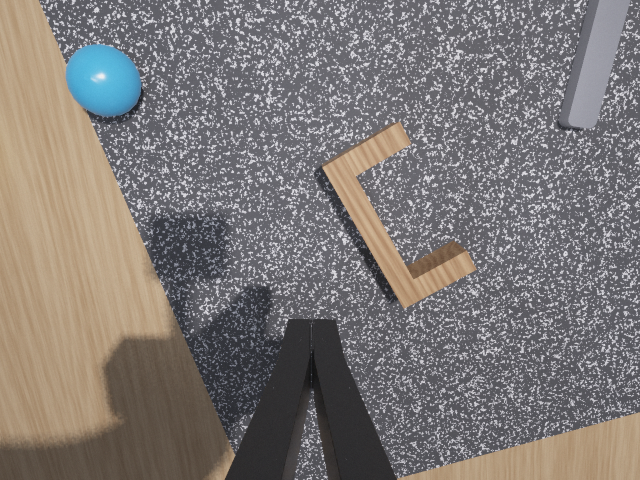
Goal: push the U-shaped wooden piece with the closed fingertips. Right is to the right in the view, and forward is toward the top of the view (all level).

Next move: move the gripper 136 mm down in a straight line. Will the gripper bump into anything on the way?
No.
